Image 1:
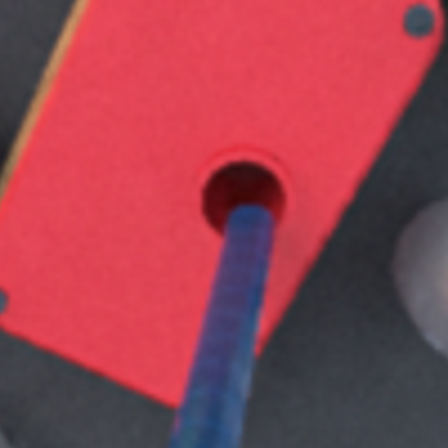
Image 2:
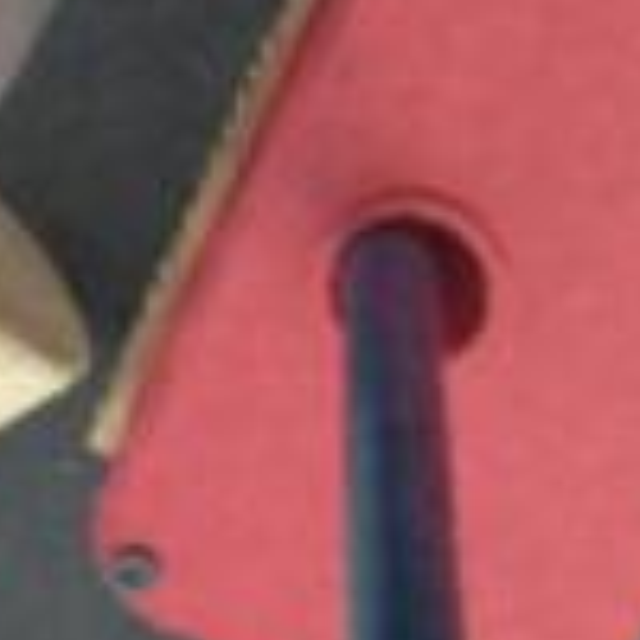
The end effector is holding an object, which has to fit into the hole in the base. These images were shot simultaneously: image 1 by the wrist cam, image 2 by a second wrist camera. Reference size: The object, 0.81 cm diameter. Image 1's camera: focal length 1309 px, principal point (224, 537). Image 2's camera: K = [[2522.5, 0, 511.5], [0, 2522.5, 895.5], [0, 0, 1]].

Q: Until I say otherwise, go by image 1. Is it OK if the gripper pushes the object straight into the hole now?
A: Not yet. Swing the object's back end 4° to the right, pivoting on its tip. Shift the object 0.0030 m nearer to the camera. Then slide it straight in.
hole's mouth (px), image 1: (243, 202)
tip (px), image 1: (251, 229)
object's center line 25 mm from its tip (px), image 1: (237, 291)
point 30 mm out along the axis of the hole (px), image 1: (241, 276)
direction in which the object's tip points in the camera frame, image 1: [0.10, -0.56, 0.82]
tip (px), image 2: (389, 278)
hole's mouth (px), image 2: (409, 294)
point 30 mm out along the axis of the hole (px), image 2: (388, 449)
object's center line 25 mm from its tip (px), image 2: (395, 408)
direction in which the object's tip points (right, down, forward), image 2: [-0.06, -0.59, 0.80]
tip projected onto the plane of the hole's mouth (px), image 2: (392, 260)
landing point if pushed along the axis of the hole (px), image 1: (251, 220)
